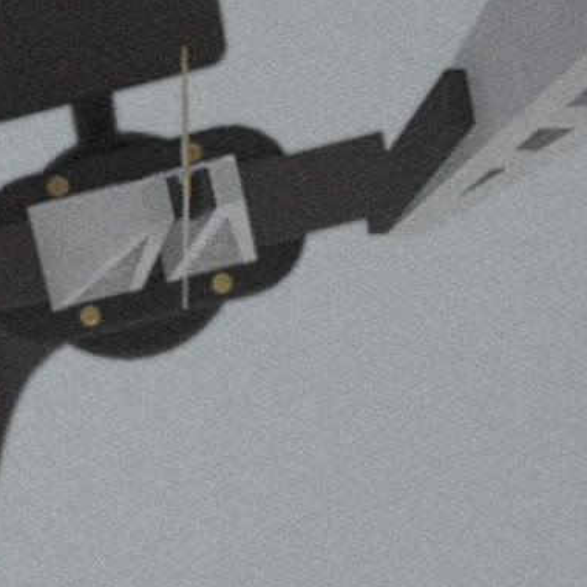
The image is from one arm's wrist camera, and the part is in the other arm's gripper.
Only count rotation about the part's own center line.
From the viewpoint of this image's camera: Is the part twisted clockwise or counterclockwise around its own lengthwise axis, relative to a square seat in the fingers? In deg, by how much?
clockwise, 14 degrees

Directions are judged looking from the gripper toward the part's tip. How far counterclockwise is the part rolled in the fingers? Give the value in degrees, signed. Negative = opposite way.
+14
